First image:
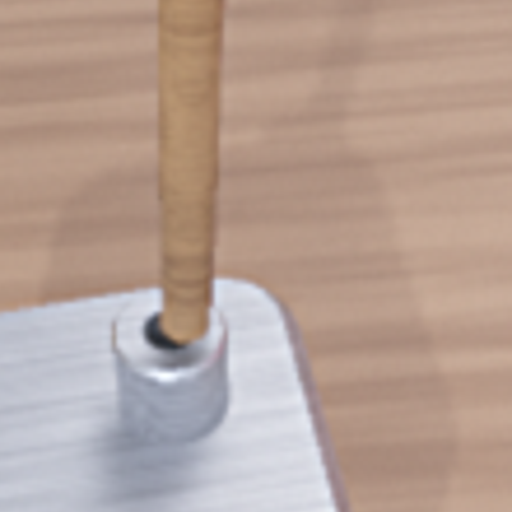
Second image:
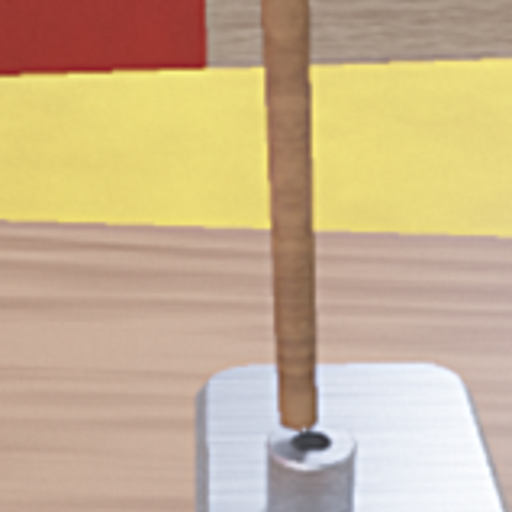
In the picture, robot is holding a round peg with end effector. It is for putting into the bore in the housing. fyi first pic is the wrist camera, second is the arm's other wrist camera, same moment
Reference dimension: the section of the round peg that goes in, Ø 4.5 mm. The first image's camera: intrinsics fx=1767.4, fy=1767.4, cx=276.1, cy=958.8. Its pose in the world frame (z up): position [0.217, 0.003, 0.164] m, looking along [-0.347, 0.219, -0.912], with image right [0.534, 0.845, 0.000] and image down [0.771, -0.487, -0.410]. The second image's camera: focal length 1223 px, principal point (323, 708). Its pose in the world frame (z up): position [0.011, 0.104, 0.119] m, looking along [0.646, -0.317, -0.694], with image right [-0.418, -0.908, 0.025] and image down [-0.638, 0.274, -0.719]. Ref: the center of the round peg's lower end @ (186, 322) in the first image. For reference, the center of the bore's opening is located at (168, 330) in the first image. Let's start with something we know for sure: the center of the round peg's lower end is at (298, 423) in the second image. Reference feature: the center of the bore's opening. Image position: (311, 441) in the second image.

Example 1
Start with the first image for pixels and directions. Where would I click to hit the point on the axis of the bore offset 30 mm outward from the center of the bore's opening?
(145, 18)
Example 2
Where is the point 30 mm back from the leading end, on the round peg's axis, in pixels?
(190, 44)
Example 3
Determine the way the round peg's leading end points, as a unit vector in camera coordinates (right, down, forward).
[-0.06, 0.29, 0.95]
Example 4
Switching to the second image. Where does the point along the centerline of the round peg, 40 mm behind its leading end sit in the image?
(285, 6)
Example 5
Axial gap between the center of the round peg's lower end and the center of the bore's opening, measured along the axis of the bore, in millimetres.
1.7 mm
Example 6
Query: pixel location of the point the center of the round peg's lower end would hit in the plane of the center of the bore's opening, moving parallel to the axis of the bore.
(298, 436)
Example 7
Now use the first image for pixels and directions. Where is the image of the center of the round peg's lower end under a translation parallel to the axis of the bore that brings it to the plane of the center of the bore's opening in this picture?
(187, 336)
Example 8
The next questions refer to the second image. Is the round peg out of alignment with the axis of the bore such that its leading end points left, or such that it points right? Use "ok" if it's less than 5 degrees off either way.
ok
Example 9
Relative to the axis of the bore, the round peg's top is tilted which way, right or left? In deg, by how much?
Left, 2.4 degrees
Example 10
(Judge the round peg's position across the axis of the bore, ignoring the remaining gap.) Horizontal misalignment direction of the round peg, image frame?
left
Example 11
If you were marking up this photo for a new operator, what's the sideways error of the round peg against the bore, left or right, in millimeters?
Left, 1.5 mm
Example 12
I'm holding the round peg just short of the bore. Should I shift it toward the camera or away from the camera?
I should shift it toward the camera.
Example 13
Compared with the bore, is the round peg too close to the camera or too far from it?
Too far
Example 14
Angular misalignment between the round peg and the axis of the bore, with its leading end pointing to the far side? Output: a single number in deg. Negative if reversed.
-7.4
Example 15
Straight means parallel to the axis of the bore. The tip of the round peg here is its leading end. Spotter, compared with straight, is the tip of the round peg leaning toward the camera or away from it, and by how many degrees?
Toward the camera, 7.4°
